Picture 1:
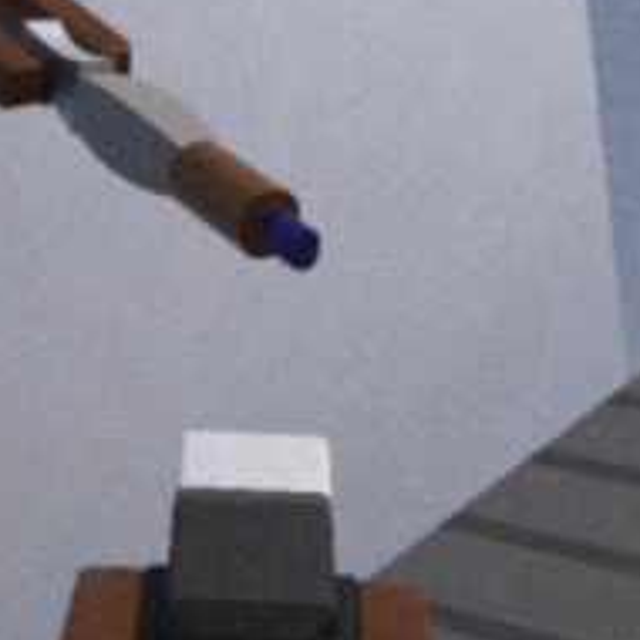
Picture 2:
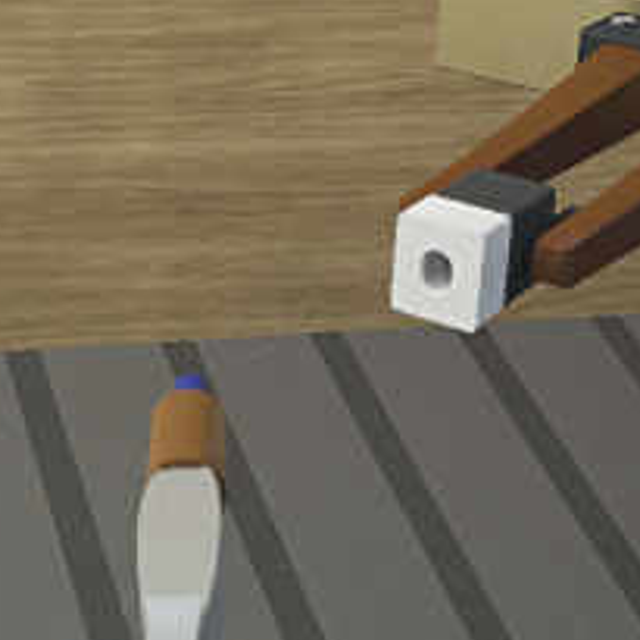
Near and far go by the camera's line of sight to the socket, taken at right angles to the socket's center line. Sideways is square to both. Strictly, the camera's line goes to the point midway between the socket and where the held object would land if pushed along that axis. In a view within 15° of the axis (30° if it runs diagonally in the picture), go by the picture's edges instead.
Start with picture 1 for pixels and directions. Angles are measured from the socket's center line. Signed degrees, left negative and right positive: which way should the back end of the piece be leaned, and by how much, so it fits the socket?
+33°
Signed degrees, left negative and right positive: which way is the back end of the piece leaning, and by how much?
-33°
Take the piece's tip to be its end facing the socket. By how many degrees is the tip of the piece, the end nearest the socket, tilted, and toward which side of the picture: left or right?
33° to the right
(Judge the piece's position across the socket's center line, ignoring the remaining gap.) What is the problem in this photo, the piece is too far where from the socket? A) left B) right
B
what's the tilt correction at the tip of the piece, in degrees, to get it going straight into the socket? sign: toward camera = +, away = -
+3°
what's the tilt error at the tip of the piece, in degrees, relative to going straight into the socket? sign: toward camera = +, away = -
-3°
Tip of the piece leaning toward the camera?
No
